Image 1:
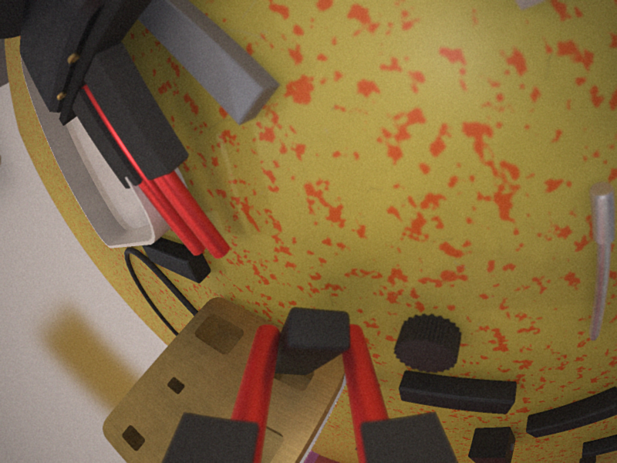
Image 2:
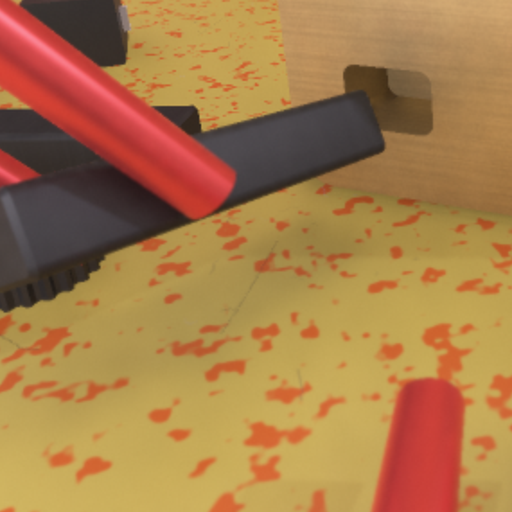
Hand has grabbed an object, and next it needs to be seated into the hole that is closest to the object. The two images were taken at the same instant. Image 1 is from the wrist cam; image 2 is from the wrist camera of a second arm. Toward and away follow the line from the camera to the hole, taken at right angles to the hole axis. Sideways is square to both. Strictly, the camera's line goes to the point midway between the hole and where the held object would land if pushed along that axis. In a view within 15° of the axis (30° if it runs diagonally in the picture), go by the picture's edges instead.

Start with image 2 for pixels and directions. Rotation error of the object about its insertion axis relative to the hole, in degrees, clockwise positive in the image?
-28
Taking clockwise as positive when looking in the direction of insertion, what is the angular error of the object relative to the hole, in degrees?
-28°
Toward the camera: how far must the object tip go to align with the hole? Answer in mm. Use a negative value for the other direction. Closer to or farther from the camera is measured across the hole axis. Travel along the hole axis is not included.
0.0
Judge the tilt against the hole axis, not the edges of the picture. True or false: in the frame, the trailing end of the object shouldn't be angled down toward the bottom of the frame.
False
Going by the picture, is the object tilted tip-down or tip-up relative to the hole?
tip-down
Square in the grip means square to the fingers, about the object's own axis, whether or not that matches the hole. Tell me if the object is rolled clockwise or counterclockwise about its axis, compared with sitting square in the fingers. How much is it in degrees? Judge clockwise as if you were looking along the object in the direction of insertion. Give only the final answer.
clockwise, 1 degree
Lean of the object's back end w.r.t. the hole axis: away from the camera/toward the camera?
away
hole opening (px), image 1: (293, 373)
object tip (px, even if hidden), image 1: (290, 362)
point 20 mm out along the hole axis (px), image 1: (290, 360)
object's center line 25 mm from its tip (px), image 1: (298, 353)
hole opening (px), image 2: (387, 100)
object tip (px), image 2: (349, 129)
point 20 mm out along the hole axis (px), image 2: (344, 134)
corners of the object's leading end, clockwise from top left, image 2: (315, 114), (366, 91), (386, 146), (334, 165)
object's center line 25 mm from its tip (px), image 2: (247, 162)
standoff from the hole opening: 17.8 mm
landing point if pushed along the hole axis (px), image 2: (387, 100)
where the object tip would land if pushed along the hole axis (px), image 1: (293, 373)
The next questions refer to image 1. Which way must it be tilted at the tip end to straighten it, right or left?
right
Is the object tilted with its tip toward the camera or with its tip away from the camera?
It's tilted 16° with its tip away from the camera.
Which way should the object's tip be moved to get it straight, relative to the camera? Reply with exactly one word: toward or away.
toward
